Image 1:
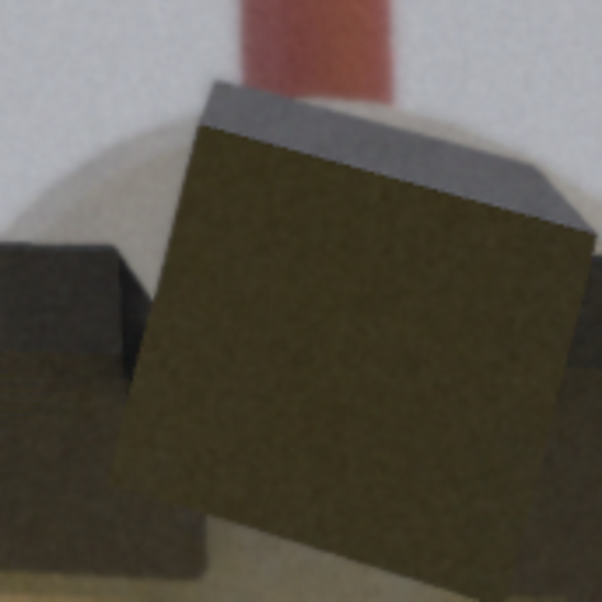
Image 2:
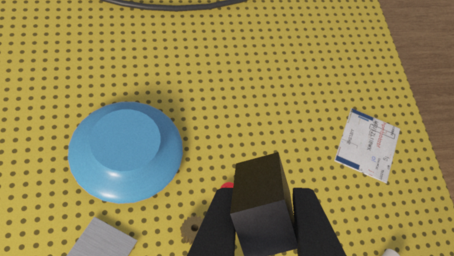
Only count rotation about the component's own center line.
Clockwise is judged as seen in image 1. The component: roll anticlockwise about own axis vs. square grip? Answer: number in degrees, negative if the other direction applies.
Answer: -16

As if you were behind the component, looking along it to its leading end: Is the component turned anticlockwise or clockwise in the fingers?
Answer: anticlockwise

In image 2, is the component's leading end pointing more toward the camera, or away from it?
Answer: away

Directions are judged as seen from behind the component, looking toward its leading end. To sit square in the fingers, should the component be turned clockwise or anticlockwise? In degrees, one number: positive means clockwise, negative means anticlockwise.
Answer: 16

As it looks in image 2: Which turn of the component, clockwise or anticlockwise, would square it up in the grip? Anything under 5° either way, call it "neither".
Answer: clockwise
